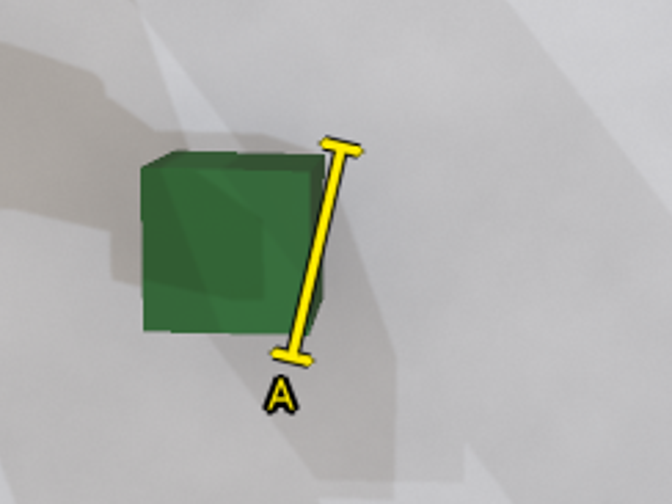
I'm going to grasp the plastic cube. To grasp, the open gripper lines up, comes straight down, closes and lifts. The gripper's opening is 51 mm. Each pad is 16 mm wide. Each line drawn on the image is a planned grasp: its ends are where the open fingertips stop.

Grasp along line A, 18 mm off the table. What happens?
It's held firmly, and lifts cleanly.
